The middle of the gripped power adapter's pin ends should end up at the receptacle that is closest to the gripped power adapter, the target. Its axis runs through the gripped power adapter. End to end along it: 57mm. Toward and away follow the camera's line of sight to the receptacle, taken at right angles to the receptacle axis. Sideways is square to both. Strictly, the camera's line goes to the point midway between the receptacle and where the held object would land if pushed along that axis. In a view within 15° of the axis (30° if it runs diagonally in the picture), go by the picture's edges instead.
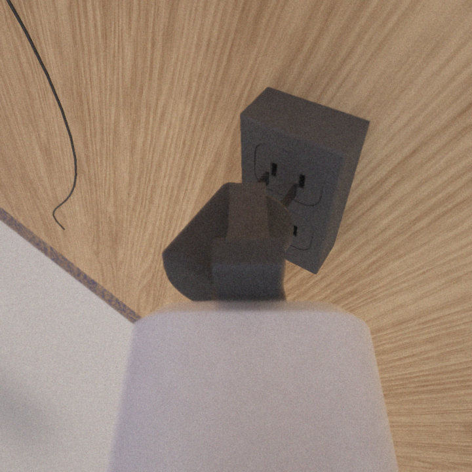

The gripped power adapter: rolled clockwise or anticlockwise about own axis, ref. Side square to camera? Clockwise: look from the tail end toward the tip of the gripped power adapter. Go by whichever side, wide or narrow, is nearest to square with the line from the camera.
anticlockwise
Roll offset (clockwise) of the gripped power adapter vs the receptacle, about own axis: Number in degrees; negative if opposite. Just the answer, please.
0.0
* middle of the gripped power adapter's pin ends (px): (281, 182)
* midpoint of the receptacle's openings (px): (287, 175)
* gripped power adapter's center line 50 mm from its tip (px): (209, 274)
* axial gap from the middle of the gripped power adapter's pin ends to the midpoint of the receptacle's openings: 4.4 mm
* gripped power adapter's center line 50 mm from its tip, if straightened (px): (209, 273)
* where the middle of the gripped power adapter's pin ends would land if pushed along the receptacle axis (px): (287, 175)
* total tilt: 0.4 deg
